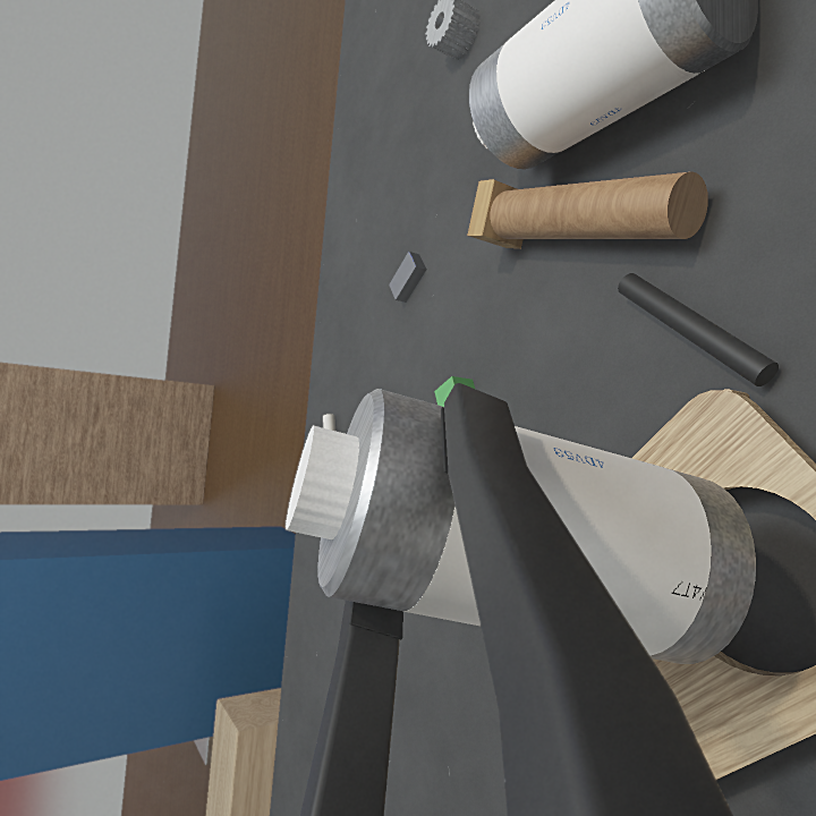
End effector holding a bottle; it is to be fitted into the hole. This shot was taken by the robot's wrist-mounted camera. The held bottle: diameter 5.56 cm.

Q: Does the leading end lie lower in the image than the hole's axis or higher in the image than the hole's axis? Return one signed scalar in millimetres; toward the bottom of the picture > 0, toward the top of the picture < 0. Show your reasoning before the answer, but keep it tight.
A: Leading end at [685, 567], hole at [744, 577]
Gap along the axis ≈ 29.1 mm
Pushed straight in, it lands at [736, 562]
Its miss has a component of 16.0 px toward the top of the picture
Scale that way ≈ 3.23 px/mm
Offset = 16.0 / 3.23 = 5.0 mm
Answer: -5.0
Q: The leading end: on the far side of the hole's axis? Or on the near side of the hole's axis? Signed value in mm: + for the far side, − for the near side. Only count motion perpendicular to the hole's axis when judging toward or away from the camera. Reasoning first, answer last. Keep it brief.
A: Leading end at [685, 567], hole at [744, 577]
Gap along the axis ≈ 29.1 mm
Pushed straight in, it lands at [736, 562]
Its miss has a component of 4.2 px to the far side
Scale that way ≈ 2.98 px/mm
Offset = 4.2 / 2.98 = 1.4 mm
Answer: 1.4
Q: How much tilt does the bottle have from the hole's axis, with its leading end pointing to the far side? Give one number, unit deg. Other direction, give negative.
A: -15
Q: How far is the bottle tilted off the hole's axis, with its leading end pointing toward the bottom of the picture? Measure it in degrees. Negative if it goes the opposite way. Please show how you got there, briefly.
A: Leading end at [685, 567]
50 mm back along its center line: [540, 533]
If it were straight, that would be at [574, 578]
The difference has a component of 51.1 px toward the top of the picture
At about 3.79 px/mm, that's 51.1 / 3.79 = 13.5 mm
Its back end leans asin(13.5 / 50) = 16° that way, so its leading end points toward the bottom of the picture
Answer: 16
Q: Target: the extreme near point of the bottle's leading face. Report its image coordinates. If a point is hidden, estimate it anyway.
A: [754, 551]
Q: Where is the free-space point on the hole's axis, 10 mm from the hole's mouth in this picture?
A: [728, 579]
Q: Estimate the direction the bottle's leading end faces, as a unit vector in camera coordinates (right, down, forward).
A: [0.94, 0.26, 0.22]
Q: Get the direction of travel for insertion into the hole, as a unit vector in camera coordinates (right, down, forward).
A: [0.84, 0.09, 0.54]
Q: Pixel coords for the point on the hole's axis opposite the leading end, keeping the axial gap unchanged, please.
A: [694, 583]
